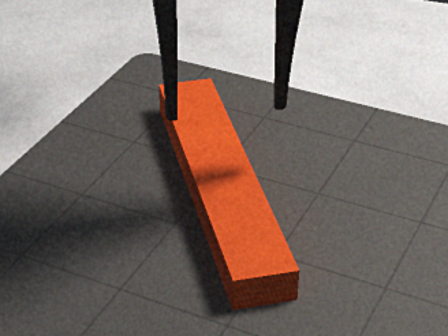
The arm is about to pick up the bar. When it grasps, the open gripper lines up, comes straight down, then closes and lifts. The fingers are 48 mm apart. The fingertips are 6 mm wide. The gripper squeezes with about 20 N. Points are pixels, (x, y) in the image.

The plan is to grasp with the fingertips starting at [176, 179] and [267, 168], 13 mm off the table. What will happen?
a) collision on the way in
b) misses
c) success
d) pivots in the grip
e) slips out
c
